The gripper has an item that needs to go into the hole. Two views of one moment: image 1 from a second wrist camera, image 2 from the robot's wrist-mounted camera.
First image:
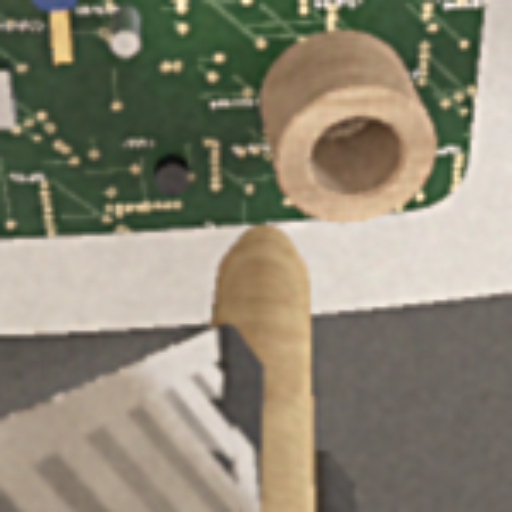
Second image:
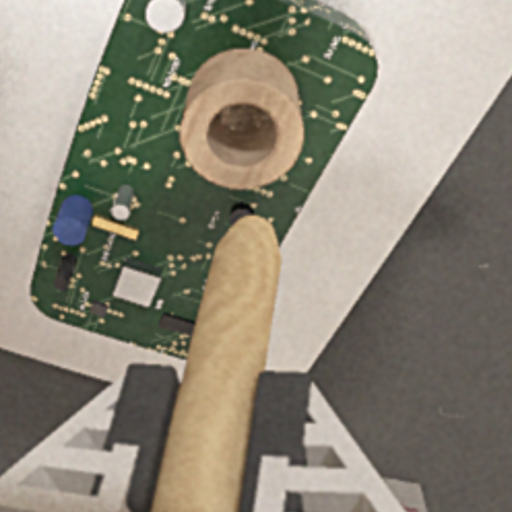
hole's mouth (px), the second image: (241, 137)
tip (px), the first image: (264, 248)
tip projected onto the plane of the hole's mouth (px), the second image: (253, 210)
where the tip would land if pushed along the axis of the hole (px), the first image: (258, 216)
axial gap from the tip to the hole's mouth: 7 mm

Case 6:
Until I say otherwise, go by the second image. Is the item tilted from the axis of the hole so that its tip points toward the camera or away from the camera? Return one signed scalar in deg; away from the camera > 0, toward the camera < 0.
-6

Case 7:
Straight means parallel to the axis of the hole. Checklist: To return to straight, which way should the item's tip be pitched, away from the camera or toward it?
The tip should be pitched 6° away from the camera.

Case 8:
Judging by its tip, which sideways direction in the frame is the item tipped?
Right

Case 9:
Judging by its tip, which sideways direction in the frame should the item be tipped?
Left

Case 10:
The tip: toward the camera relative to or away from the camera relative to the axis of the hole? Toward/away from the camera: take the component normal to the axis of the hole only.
away

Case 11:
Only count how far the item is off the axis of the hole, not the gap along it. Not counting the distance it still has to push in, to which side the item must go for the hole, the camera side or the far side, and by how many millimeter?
To the camera side, 15 mm.
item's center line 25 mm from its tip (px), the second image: (230, 344)
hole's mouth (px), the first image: (356, 159)

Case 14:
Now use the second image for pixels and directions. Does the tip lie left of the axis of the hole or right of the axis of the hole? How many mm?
right, 2 mm

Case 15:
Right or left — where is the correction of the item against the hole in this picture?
Left
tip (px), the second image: (254, 231)

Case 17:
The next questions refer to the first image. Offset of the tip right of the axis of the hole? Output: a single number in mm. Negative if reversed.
-14

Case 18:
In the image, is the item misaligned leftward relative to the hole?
Yes
